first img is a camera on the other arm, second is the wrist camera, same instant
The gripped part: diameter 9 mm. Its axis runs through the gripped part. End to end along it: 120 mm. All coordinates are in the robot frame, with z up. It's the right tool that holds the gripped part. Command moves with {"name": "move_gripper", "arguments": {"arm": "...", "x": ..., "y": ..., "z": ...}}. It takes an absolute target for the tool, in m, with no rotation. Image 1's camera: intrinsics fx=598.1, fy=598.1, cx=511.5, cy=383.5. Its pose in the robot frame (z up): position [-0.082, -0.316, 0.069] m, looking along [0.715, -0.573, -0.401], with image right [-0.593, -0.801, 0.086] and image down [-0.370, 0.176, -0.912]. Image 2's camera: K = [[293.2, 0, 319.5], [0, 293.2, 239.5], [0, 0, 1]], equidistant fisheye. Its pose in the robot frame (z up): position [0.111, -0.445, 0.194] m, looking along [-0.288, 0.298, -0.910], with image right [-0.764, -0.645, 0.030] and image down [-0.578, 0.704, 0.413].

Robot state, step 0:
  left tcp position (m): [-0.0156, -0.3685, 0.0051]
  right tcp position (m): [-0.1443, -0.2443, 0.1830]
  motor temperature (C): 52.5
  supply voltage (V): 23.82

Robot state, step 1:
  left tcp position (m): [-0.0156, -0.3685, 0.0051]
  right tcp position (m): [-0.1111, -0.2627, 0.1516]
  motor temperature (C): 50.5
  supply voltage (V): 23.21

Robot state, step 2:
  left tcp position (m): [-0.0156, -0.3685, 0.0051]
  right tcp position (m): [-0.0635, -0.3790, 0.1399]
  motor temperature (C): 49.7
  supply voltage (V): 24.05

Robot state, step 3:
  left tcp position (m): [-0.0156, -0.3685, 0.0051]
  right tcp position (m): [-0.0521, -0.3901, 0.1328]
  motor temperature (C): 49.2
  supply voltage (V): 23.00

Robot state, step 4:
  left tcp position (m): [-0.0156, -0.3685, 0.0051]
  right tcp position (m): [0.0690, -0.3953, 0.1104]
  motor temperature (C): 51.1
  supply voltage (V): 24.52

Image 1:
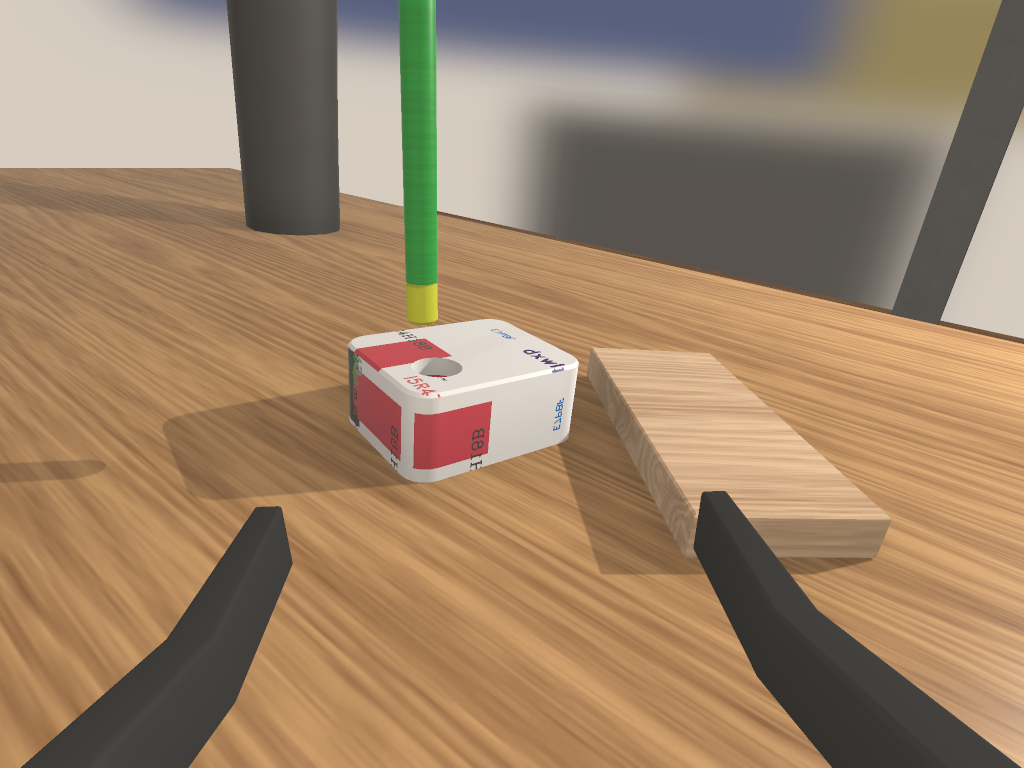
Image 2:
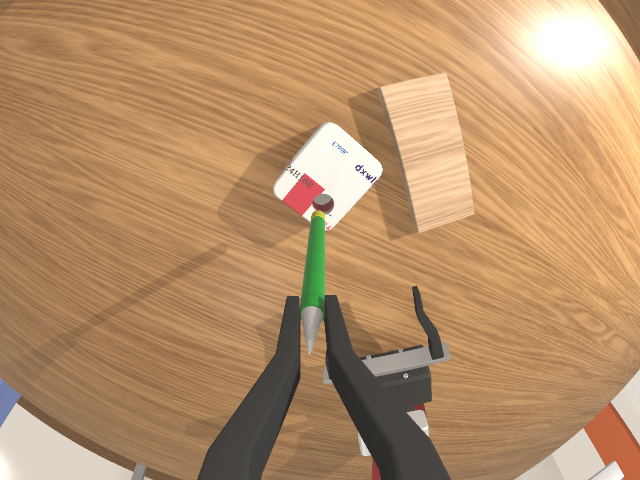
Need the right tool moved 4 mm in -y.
{"name": "move_gripper", "arguments": {"arm": "right", "x": 0.0690, "y": -0.3993, "z": 0.1104}}
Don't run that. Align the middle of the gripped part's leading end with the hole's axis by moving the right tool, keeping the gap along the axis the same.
{"name": "move_gripper", "arguments": {"arm": "right", "x": 0.0682, "y": -0.4004, "z": 0.1104}}
